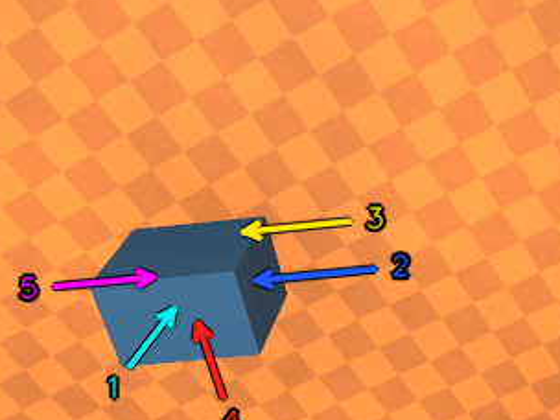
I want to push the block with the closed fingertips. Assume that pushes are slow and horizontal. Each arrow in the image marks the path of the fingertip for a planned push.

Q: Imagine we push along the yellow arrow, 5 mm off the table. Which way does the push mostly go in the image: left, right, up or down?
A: left

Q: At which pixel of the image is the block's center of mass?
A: (194, 290)

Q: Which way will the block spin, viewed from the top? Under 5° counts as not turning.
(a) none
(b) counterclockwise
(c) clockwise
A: b
